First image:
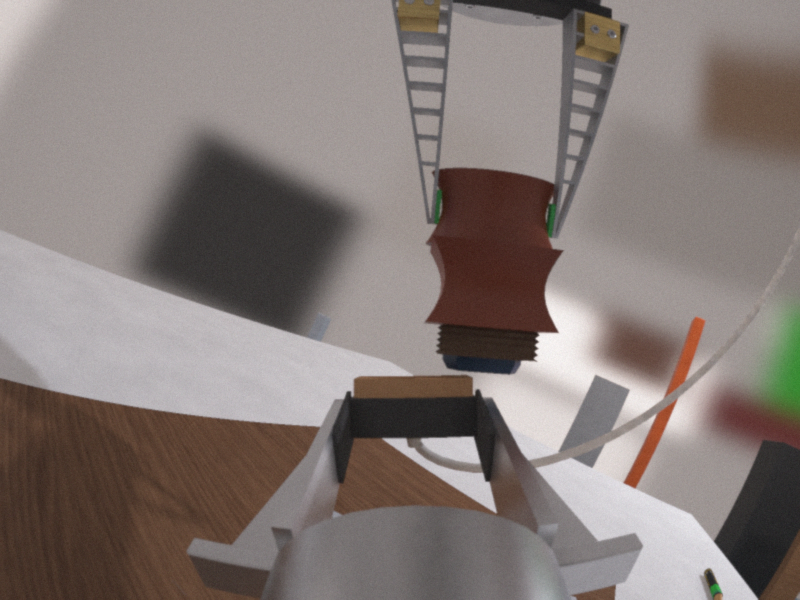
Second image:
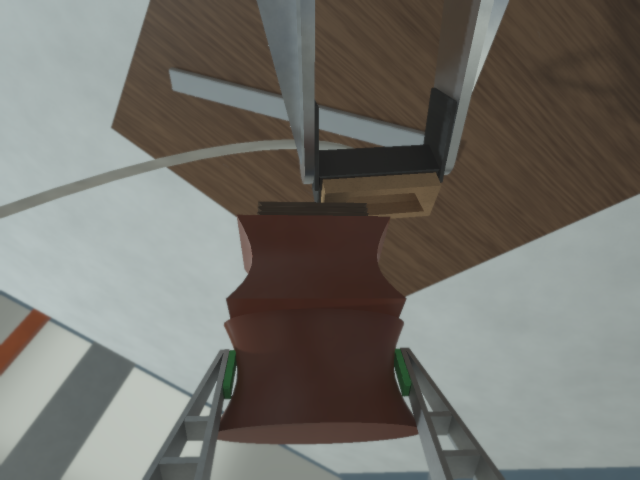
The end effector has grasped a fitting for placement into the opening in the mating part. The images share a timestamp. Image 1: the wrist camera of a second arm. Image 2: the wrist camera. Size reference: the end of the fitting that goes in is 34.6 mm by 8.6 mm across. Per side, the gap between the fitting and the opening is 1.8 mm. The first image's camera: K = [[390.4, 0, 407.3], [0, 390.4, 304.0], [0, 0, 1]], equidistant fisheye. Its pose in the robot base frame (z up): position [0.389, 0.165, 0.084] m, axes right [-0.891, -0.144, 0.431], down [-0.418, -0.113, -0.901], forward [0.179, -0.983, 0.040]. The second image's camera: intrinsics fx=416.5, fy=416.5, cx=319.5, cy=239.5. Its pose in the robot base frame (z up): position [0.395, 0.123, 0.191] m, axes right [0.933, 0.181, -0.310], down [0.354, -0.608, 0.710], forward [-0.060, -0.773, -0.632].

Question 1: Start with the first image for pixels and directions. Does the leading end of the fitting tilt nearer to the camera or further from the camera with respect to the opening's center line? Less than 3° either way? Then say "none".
none
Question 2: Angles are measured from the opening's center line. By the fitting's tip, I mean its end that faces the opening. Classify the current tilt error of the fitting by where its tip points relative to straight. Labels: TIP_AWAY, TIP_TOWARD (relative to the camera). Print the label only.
TIP_AWAY
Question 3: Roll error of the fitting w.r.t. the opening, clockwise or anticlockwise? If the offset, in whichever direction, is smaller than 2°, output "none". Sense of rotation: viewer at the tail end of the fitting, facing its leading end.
none
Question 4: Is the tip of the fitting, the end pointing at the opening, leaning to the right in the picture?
No
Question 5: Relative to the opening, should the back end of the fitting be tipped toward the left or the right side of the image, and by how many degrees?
Toward the left side, 6 degrees
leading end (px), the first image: (483, 372)
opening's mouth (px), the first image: (413, 377)
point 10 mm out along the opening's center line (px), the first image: (412, 353)
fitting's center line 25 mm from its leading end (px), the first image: (488, 312)
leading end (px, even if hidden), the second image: (311, 209)
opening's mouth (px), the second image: (380, 205)
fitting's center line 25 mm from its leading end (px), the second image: (313, 258)
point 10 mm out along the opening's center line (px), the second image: (386, 223)
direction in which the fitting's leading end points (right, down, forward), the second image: [-0.03, -0.77, 0.64]
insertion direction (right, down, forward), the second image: [-0.14, -0.79, 0.59]
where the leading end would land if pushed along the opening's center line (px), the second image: (311, 206)
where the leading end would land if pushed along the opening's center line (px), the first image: (483, 375)
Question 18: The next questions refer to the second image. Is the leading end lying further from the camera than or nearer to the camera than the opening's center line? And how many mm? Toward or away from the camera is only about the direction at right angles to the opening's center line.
nearer, 9.9 mm
